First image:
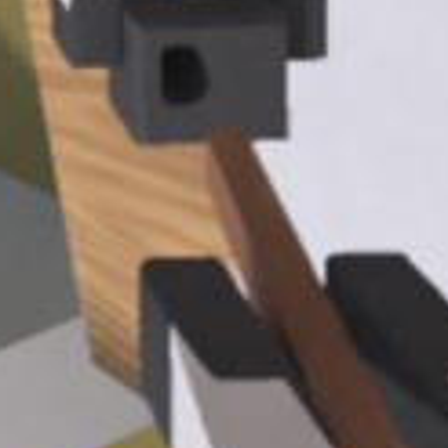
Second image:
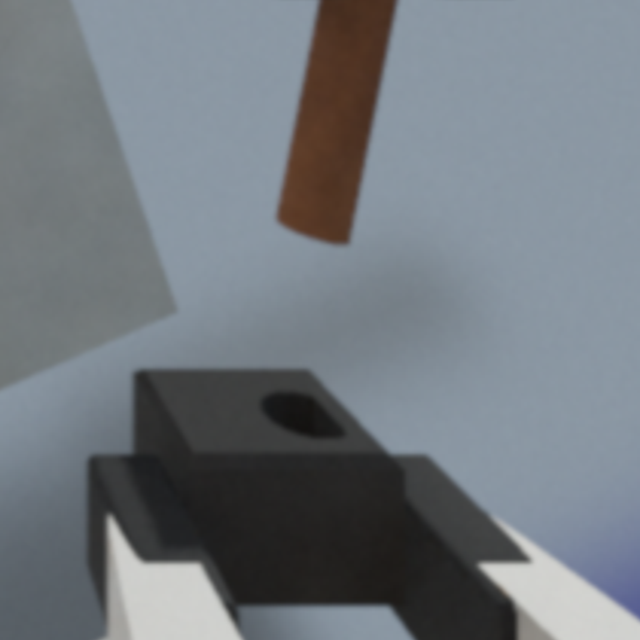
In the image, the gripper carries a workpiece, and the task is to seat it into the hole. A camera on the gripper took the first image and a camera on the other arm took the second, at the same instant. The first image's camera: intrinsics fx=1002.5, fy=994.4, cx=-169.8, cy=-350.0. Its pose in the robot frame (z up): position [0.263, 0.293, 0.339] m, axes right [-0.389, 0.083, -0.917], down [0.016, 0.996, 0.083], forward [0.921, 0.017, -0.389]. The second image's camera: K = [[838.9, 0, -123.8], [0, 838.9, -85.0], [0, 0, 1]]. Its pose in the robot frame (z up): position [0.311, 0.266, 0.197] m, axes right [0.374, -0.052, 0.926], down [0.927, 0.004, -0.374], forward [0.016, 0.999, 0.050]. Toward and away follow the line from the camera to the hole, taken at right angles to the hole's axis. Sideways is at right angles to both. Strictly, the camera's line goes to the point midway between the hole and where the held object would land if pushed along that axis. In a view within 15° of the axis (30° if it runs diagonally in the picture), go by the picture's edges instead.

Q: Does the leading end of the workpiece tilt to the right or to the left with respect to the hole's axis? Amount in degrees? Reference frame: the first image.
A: Right, 8°
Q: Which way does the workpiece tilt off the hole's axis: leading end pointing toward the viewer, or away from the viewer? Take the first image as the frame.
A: Away
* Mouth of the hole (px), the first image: [180, 75]
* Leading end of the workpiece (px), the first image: [224, 160]
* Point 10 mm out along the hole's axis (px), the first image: [204, 104]
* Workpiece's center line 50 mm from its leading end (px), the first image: [343, 439]
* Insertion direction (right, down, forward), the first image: [-0.02, -0.02, 1.00]
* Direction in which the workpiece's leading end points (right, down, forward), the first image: [0.17, -0.01, 0.99]
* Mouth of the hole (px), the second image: [304, 414]
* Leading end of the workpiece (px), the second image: [313, 230]
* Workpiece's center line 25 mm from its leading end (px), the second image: [351, 40]
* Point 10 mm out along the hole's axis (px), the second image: [304, 335]
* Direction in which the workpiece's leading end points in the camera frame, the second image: [-0.19, 0.98, 0.01]
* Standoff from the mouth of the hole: 22.6 mm
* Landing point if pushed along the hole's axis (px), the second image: [314, 405]
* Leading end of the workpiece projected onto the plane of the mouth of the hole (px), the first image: [167, 87]
